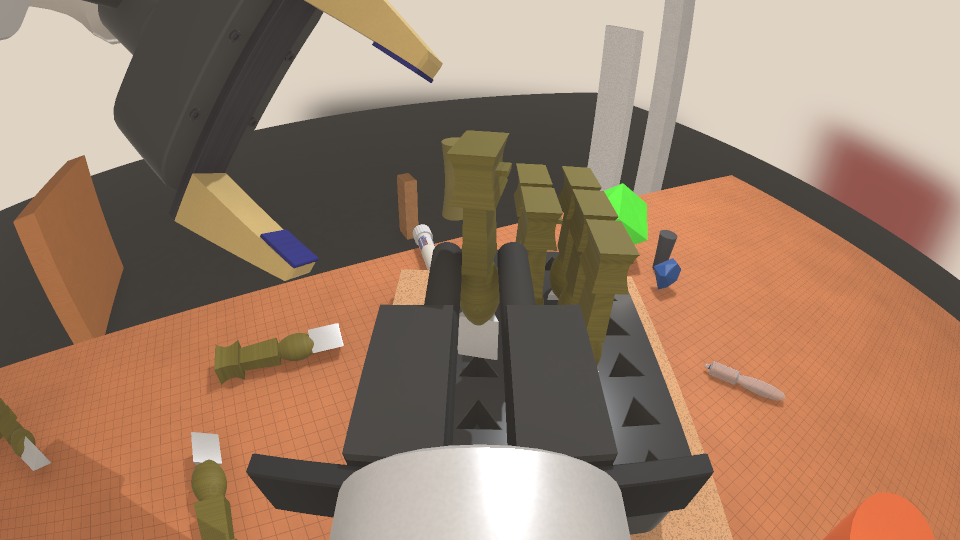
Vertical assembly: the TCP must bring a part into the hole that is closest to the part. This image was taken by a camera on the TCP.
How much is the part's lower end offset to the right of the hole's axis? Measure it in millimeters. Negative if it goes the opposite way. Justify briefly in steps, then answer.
Bottom at (479, 349), hole at (478, 367)
Gap along the axis ≈ 15.7 mm
Pushed straight in, it lands at (478, 372)
Its miss has a component of 0.3 px to the right
Scale that way ≈ 2.1 px/mm
Offset = 0.3 / 2.1 = 0.1 mm
Final answer: 0.1

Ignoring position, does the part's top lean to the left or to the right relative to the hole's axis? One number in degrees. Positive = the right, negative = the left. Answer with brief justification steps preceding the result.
Bottom at (479, 349)
50 mm back along its center line: (479, 255)
If it were straight, that would be at (485, 255)
The difference has a component of 5.1 px to the left
At about 2.64 px/mm, that's 5.1 / 2.64 = 1.9 mm
Its top leans asin(1.9 / 50) = 2° that way, so its bottom points to the right
Final answer: -2

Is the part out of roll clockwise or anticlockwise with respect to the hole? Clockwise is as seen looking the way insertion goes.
Clockwise

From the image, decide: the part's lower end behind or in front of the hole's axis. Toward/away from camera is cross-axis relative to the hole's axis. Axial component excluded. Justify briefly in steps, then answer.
Bottom at (479, 349), hole at (478, 367)
Gap along the axis ≈ 15.7 mm
Pushed straight in, it lands at (478, 372)
Its miss has a component of 4.8 px toward the viewer
Scale that way ≈ 1.55 px/mm
Offset = 4.8 / 1.55 = 3.1 mm
Final answer: In front
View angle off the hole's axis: 42°
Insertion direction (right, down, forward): [-0.04, 0.82, 0.57]
